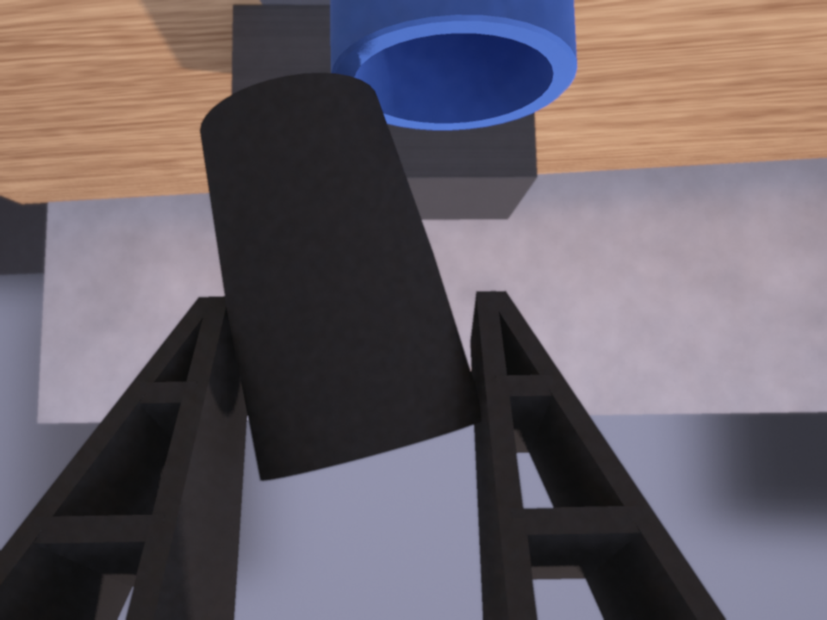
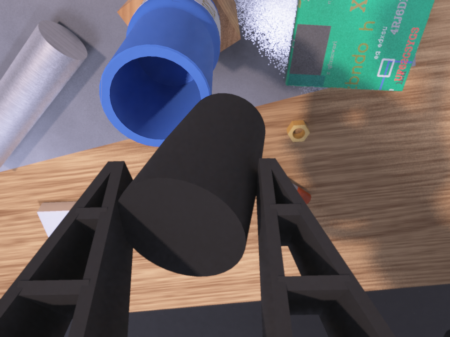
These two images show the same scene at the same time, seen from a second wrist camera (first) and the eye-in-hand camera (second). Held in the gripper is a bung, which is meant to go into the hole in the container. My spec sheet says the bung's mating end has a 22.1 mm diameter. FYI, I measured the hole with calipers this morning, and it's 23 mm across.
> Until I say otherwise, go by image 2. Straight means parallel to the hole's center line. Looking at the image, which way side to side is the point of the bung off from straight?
Right
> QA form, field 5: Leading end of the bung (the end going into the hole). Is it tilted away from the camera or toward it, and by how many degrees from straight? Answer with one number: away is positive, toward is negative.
-3°
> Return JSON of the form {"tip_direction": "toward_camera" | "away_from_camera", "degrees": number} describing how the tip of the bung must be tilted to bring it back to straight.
{"tip_direction": "away_from_camera", "degrees": 3}
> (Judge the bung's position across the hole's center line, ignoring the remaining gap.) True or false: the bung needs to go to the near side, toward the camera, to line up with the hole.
True
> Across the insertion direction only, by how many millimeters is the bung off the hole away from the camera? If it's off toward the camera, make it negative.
+2 mm
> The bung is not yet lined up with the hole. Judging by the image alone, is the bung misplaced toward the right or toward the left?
Toward the right
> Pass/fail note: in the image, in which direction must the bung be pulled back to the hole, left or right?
Left
